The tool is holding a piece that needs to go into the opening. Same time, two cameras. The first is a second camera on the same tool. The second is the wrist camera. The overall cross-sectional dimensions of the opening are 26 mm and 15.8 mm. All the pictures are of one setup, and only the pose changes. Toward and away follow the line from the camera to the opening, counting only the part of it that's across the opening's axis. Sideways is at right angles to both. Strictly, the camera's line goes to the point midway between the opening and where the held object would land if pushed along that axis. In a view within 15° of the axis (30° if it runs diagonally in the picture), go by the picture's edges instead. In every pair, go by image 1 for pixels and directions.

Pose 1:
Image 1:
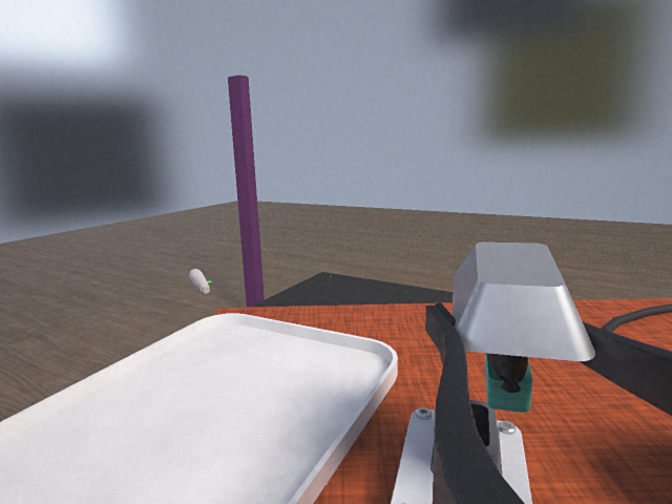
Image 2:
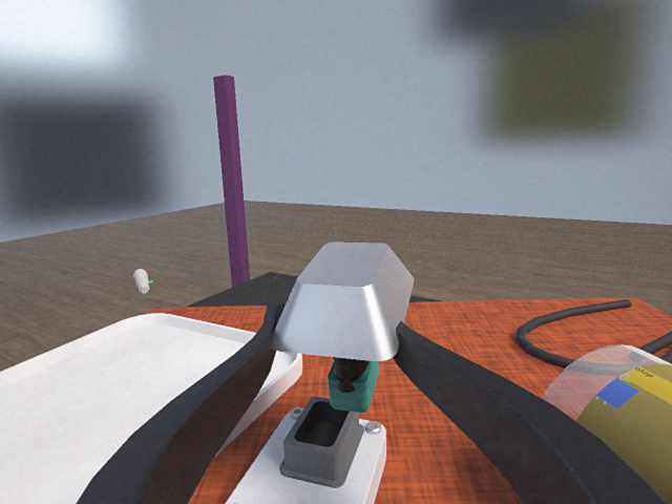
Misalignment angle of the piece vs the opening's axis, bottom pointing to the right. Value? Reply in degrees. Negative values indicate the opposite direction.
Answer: 0

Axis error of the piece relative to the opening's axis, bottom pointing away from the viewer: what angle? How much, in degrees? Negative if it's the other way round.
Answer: +8

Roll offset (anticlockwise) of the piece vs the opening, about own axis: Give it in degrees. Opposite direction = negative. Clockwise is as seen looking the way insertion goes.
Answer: +2

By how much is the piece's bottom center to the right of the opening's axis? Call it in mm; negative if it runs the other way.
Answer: +12.8

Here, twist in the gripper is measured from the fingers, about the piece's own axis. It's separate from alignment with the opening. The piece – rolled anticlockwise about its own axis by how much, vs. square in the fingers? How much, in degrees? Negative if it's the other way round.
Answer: -20

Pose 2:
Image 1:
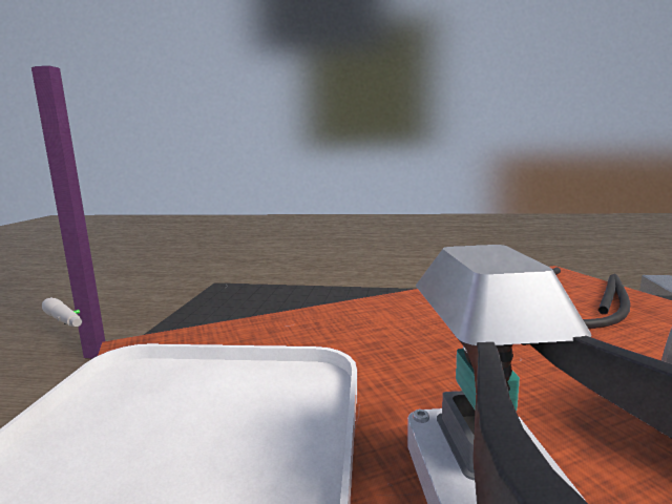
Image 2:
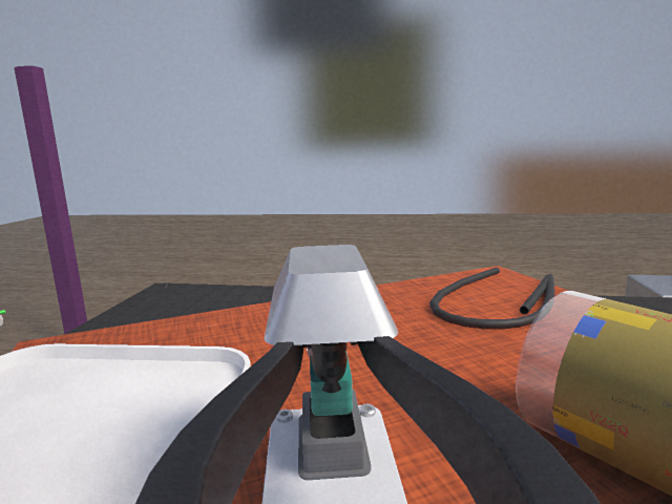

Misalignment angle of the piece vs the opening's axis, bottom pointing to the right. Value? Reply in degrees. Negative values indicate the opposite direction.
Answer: 0

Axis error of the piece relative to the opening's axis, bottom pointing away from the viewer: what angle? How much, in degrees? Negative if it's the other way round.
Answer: 0

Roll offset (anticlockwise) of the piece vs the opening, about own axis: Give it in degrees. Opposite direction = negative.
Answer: 0

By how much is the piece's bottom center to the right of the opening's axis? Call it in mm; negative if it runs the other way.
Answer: 0.0

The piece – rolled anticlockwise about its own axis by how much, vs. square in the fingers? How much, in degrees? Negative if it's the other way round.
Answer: 0

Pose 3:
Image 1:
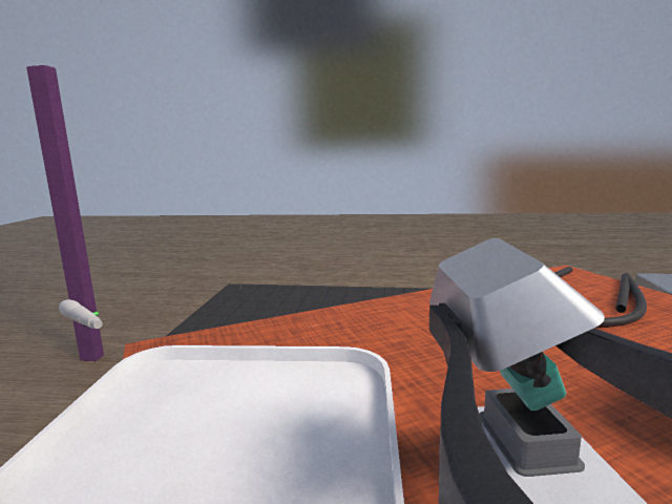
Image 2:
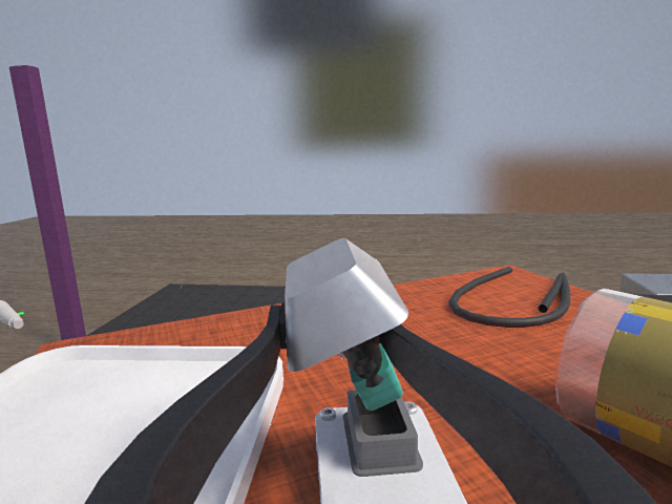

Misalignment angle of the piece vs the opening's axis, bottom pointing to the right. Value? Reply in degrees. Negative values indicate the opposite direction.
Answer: +19

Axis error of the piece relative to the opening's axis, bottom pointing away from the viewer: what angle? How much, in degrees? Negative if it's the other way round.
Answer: +15

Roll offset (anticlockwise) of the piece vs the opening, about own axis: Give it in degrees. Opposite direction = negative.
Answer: -1

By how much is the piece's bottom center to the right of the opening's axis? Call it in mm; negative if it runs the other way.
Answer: +0.2

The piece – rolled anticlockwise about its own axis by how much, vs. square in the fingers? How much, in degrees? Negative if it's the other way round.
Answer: +1

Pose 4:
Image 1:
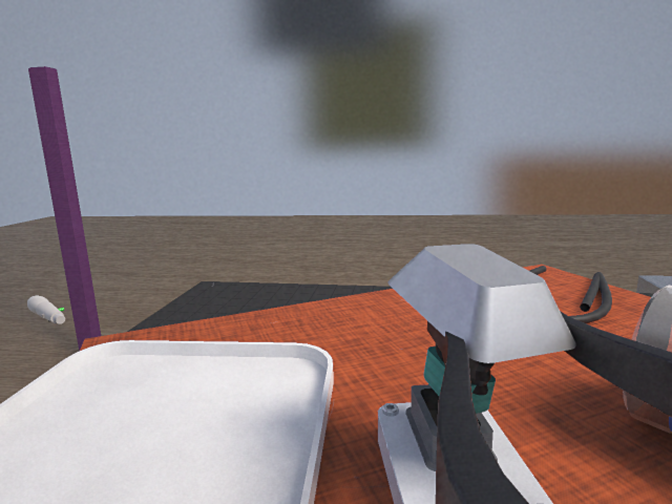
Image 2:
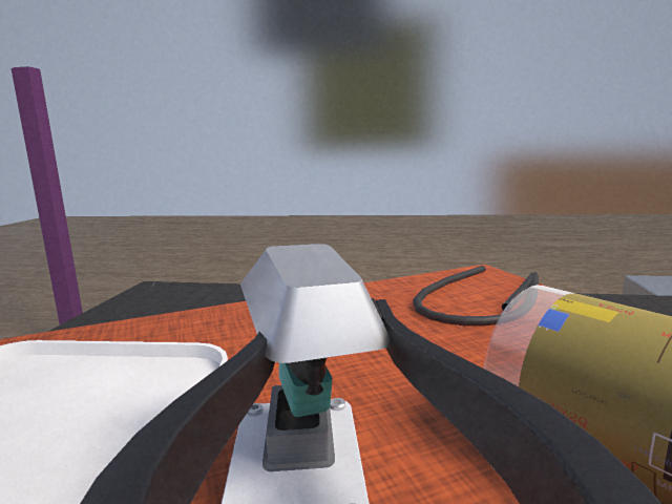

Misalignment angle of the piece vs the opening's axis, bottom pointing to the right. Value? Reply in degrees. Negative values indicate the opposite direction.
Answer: -7

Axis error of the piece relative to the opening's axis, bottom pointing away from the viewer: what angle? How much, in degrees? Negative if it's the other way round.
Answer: +4

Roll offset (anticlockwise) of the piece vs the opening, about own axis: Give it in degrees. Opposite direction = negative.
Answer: +16

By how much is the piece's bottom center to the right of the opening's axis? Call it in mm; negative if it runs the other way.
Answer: +1.8

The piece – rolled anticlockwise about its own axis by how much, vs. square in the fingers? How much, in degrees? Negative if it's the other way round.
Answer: +15
